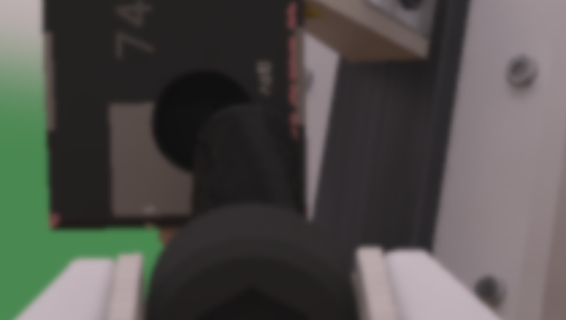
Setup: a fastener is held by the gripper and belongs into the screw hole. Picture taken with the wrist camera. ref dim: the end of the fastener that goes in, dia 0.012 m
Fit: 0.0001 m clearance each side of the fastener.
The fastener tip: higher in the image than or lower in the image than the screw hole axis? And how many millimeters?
Lower, 3.3 mm
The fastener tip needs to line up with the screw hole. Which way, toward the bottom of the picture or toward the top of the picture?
Up
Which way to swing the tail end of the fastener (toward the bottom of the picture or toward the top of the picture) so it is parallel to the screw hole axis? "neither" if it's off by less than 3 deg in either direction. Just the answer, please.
Up
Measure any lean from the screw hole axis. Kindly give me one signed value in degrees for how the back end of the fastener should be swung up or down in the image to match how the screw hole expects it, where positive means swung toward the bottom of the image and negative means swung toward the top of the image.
-18°
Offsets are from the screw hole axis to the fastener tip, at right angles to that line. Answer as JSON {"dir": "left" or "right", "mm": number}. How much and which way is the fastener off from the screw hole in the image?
{"dir": "right", "mm": 4.9}
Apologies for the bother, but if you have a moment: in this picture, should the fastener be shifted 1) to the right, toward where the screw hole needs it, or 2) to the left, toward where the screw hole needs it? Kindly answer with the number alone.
2
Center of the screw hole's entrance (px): [203, 123]
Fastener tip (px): [246, 152]
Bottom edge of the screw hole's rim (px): [203, 176]
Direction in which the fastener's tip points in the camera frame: [-0.03, -0.39, 0.92]
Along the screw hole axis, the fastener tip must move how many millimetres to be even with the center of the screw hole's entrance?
Unclear from nearly end-on: probably 0 to 12 mm. A look from the side would help.
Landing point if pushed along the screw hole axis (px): [246, 151]
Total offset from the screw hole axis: 5.9 mm
